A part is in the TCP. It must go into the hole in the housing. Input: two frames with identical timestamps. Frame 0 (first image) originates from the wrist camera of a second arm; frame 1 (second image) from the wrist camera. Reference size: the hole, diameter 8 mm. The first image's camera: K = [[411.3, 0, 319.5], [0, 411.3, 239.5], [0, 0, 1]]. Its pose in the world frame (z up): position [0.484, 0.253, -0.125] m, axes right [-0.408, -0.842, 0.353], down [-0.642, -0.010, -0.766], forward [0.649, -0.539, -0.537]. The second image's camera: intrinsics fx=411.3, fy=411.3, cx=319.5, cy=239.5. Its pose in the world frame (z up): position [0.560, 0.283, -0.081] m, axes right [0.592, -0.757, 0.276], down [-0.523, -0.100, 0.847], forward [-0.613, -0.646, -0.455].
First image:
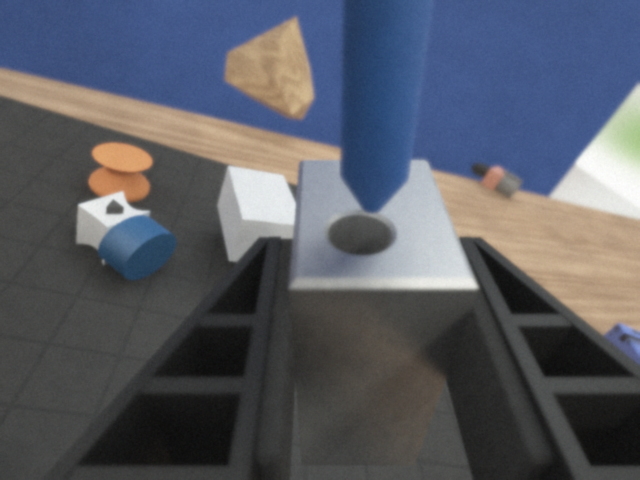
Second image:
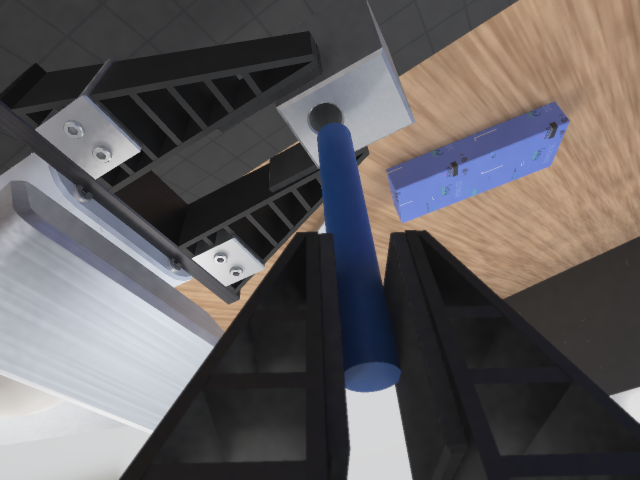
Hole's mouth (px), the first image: [360, 231]
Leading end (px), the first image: [371, 207]
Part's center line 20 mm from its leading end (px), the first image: [385, 24]
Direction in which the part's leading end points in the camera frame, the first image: [0.01, 0.79, 0.62]
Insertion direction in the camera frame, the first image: [0.00, 0.76, 0.65]
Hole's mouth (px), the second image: [325, 119]
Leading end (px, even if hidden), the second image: [332, 128]
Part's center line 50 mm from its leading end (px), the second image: [358, 295]
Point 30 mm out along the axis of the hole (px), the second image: [332, 201]
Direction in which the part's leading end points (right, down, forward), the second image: [-0.05, -0.69, 0.72]
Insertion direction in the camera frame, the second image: [-0.03, -0.72, 0.70]
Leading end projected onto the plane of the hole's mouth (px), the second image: [331, 121]
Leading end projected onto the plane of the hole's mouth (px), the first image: [369, 226]

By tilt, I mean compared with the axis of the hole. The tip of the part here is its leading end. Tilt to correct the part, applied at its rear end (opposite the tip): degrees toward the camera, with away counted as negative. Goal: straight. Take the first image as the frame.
2°

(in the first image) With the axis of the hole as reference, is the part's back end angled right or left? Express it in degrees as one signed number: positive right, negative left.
-1

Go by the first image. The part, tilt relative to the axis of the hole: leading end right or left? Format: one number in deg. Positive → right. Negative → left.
1

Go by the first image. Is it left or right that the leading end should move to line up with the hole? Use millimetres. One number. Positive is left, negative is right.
1.1

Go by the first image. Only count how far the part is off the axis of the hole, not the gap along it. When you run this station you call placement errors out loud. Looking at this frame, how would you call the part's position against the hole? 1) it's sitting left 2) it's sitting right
2
